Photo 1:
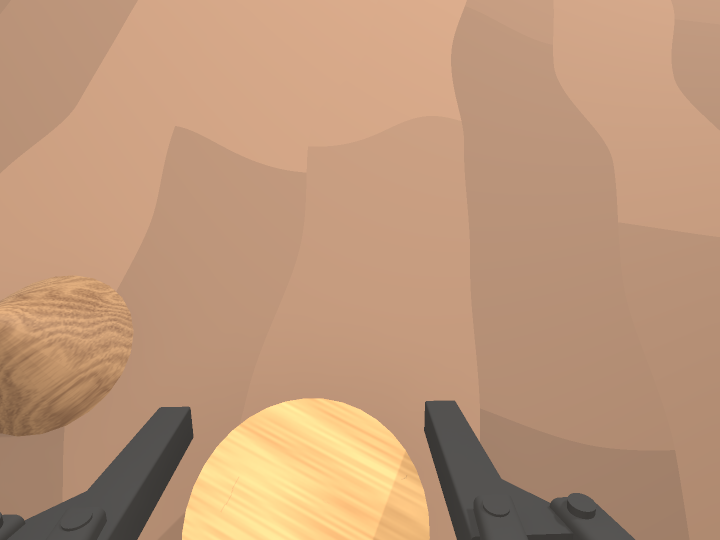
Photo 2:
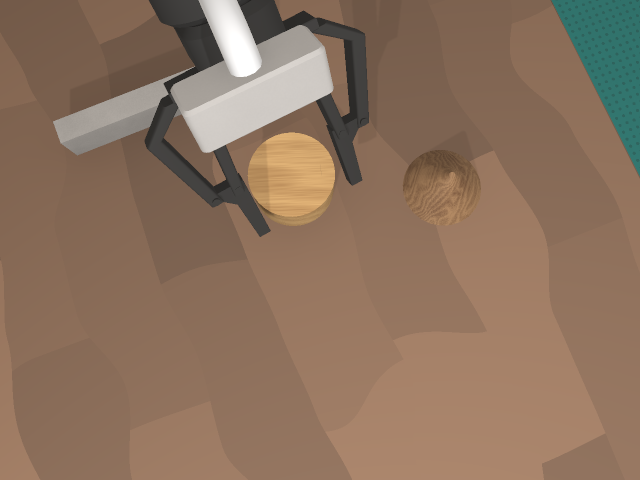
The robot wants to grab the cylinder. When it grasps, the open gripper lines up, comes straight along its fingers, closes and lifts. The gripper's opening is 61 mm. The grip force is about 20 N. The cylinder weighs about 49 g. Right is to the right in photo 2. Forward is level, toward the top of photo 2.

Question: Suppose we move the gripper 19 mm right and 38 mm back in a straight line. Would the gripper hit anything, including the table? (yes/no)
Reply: no
